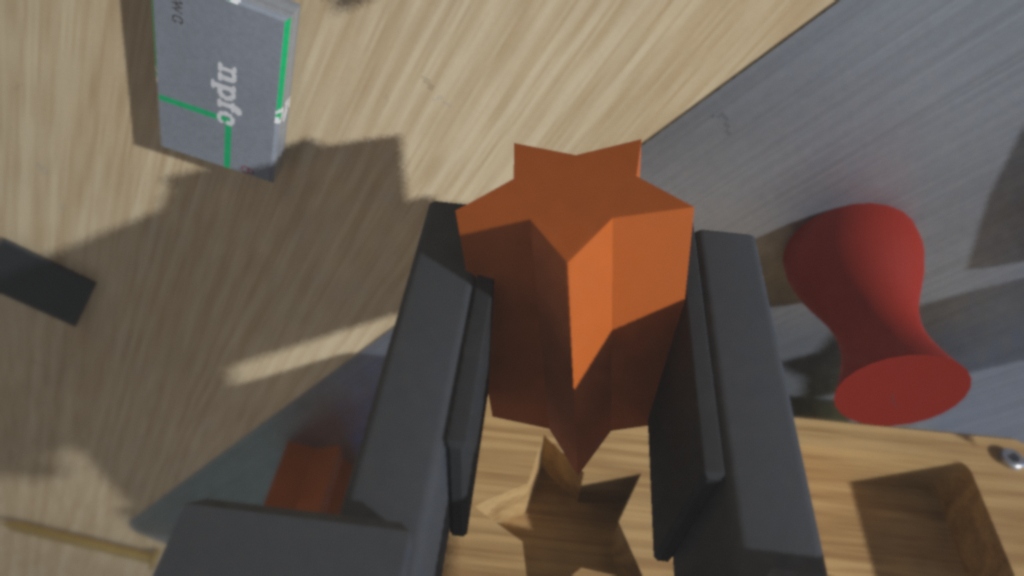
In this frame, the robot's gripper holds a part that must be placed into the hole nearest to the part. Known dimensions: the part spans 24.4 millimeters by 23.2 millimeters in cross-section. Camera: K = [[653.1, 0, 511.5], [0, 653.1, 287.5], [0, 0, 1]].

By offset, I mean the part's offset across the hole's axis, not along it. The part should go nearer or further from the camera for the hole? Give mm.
Nearer, 3.7 mm.

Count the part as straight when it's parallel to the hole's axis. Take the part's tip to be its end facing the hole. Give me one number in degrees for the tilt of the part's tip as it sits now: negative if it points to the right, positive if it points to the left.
-8°

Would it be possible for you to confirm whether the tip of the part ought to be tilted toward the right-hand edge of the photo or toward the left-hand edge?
It ought to be tilted toward the left-hand edge.

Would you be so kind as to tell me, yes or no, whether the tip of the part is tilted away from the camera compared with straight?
No

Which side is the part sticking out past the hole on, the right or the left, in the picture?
left

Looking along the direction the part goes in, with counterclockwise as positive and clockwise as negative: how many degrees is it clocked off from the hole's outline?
18°

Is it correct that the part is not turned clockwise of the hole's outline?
Yes

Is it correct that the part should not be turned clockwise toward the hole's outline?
No
